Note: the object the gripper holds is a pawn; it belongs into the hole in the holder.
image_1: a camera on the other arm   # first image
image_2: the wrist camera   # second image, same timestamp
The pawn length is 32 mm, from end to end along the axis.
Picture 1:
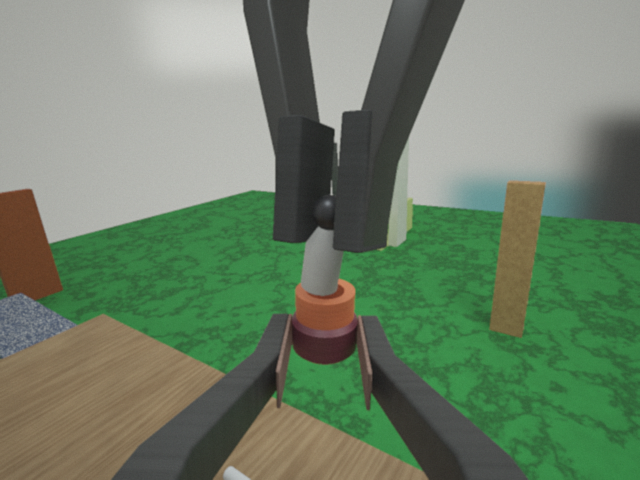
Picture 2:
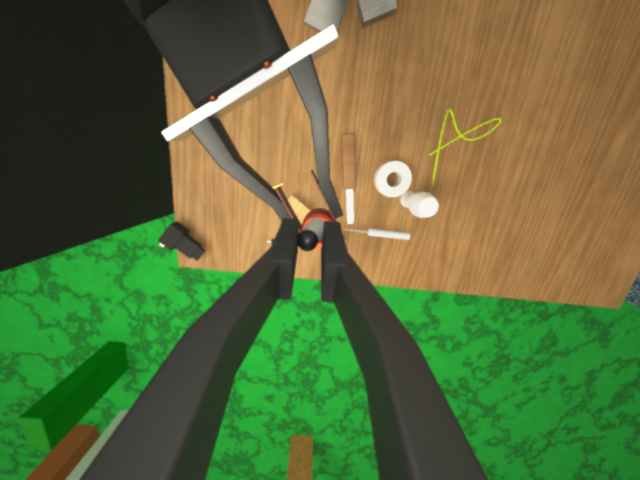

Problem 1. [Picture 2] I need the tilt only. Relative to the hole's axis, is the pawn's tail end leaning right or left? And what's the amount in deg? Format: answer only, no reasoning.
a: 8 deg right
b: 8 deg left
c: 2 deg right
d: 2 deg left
b

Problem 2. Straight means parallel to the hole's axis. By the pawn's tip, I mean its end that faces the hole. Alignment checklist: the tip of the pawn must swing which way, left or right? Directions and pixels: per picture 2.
left

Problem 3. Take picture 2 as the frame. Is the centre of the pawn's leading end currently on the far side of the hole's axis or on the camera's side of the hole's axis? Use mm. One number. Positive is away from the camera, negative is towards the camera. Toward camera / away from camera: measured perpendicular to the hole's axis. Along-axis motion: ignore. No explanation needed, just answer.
-4.9

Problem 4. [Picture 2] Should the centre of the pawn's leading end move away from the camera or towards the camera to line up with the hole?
Away

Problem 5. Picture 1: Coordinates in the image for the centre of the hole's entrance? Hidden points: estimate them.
(325, 289)

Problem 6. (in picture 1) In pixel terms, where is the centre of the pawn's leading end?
(318, 286)

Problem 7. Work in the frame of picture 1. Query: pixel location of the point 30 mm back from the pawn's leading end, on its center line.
(331, 202)

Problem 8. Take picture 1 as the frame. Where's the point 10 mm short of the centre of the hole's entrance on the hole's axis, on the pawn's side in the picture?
(325, 264)

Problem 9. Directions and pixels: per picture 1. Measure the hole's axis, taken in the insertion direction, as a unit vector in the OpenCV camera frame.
[-0.01, 0.94, 0.33]

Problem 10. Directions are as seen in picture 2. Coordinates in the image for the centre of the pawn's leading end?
(317, 227)

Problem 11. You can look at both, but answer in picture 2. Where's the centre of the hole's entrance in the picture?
(318, 233)

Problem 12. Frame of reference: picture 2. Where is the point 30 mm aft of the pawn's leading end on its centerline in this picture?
(305, 242)

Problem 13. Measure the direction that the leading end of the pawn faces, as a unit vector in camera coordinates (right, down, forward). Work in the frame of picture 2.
[0.19, -0.31, 0.93]

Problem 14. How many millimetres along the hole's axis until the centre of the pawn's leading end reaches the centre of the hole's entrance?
3.6 mm

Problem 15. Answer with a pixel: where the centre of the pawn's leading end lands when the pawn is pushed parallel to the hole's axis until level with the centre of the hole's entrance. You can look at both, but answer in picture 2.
(318, 225)

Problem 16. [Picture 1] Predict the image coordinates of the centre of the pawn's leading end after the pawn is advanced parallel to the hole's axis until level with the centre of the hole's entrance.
(318, 295)
